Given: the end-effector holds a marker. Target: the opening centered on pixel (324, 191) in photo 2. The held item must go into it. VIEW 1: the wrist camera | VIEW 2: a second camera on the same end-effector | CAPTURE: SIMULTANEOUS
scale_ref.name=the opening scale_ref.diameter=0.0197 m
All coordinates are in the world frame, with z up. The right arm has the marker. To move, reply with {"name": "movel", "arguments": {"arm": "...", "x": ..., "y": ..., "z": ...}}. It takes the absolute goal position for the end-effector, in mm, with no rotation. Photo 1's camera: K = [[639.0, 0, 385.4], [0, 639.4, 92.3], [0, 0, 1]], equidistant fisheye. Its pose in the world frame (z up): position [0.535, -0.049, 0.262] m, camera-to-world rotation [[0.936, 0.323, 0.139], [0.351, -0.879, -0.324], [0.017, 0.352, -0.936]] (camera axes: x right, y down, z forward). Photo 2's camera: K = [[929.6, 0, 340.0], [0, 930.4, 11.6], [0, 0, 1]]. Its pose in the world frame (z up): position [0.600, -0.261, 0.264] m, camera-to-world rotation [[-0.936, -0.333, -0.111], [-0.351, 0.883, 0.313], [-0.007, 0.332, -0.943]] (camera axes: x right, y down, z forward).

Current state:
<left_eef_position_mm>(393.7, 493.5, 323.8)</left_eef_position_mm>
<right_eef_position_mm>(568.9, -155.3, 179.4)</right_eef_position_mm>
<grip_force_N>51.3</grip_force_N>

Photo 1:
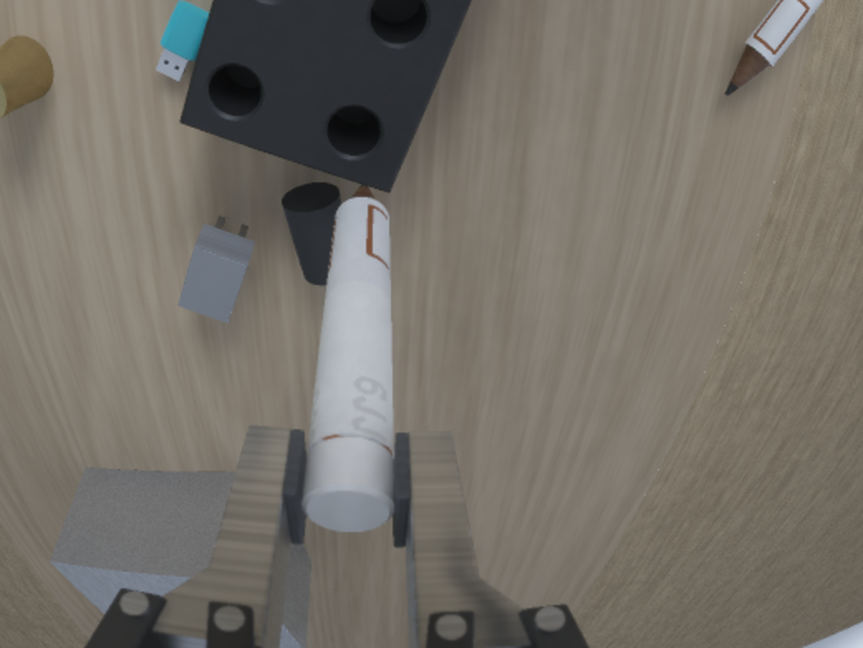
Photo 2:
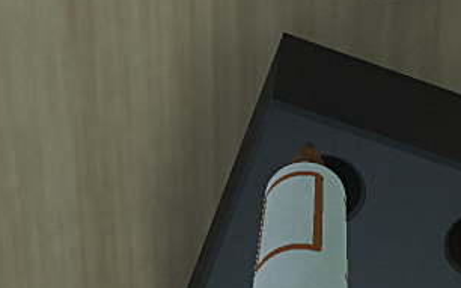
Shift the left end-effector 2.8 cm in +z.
{"name": "movel", "arguments": {"arm": "left", "x": 393.7, "y": 493.5, "z": 351.8}}

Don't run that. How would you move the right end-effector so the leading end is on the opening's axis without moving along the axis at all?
{"name": "movel", "arguments": {"arm": "right", "x": 559.3, "y": -140.1, "z": 179.4}}
